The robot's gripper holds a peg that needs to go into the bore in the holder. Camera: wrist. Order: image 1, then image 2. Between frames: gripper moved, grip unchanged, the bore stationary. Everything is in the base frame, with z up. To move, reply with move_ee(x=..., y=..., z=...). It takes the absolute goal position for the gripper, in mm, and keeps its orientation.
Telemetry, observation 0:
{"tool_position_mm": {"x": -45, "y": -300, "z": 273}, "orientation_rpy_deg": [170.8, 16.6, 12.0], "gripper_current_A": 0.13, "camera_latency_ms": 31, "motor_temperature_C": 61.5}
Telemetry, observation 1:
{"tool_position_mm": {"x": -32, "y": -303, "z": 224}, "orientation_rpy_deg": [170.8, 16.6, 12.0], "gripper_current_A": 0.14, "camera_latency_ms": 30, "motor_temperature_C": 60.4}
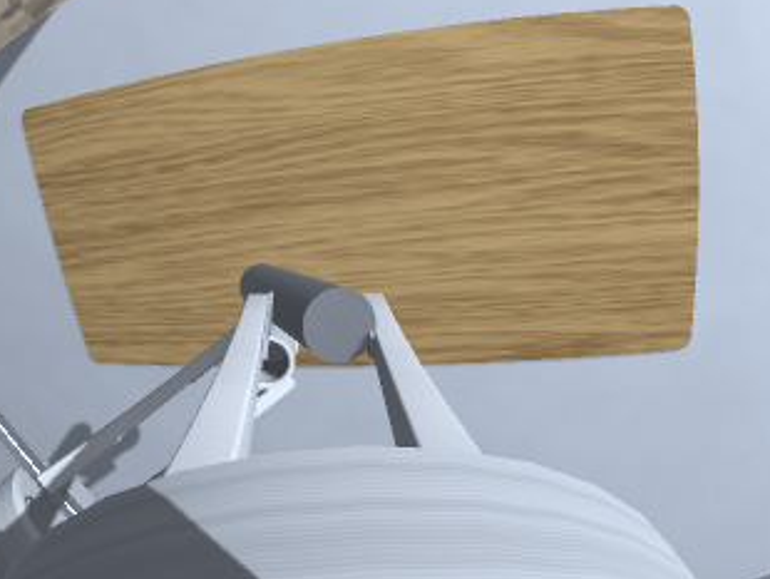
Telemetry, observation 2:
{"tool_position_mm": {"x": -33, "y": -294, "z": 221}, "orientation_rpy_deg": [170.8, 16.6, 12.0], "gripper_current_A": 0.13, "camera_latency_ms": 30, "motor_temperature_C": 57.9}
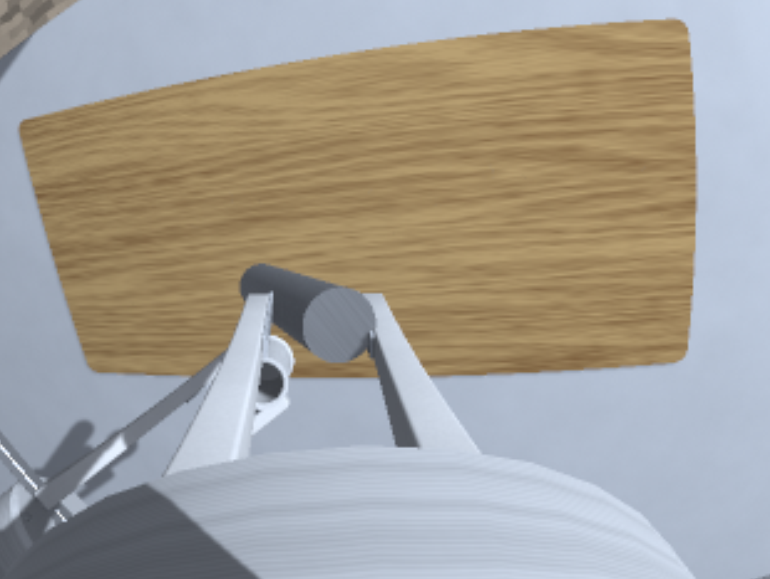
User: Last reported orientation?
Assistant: [170.8, 16.6, 12.0]

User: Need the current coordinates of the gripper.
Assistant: {"x": -33, "y": -294, "z": 221}

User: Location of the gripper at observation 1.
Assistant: {"x": -32, "y": -303, "z": 224}
